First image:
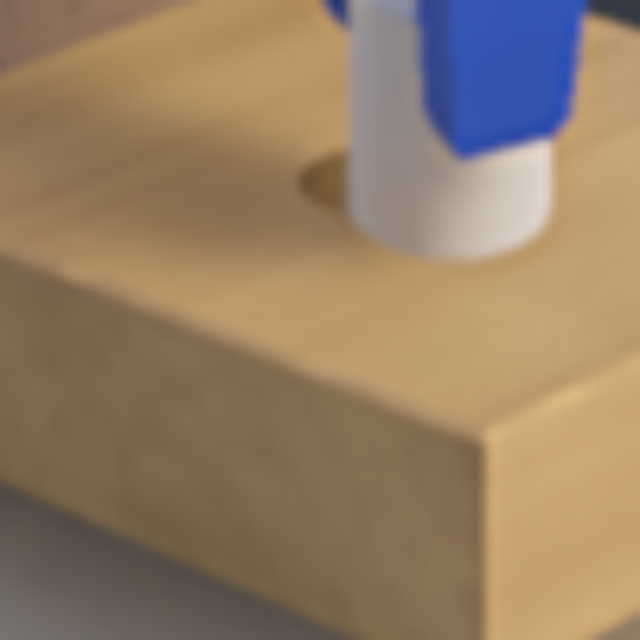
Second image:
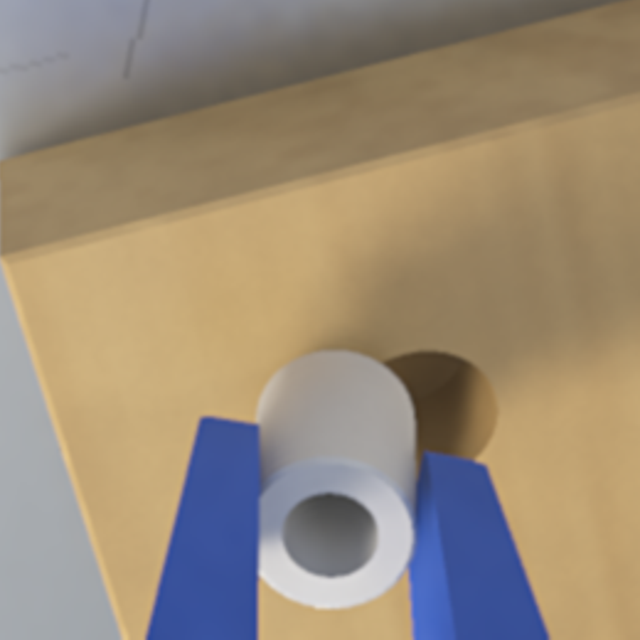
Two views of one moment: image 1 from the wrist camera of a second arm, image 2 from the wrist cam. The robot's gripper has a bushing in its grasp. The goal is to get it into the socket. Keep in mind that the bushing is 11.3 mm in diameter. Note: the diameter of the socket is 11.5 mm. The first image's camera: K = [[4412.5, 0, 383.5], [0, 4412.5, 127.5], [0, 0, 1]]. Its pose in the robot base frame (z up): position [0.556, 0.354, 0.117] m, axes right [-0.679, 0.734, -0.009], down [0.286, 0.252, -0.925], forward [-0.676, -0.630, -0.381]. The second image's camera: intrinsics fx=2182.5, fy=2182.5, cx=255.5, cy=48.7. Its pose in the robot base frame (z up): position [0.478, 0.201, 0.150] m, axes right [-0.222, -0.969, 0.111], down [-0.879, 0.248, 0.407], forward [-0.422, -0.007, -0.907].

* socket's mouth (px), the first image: (398, 180)
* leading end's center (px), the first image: (448, 202)
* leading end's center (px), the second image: (335, 421)
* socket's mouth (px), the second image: (420, 418)
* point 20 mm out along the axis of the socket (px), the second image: (476, 592)
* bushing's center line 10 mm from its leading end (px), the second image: (332, 493)
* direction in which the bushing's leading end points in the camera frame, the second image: [0.05, -0.32, 0.94]
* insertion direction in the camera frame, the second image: [-0.11, -0.41, 0.91]
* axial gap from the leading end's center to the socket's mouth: 1 mm
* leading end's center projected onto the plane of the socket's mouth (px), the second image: (332, 412)
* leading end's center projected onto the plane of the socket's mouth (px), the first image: (448, 221)

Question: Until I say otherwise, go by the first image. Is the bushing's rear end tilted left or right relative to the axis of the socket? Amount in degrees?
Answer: 1 deg right

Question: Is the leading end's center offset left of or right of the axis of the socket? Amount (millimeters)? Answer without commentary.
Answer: 3 mm right

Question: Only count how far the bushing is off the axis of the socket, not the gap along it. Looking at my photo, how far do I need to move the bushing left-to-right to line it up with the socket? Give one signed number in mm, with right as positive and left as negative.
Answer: -3 mm

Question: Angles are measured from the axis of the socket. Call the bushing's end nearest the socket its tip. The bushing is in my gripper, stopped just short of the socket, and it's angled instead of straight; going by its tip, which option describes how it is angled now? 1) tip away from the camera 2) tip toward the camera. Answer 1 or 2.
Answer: 1

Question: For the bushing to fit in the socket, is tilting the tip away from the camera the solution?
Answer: No

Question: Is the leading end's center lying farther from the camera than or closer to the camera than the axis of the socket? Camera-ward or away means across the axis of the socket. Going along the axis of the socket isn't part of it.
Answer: closer

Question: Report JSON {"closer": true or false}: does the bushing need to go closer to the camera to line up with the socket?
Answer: {"closer": false}
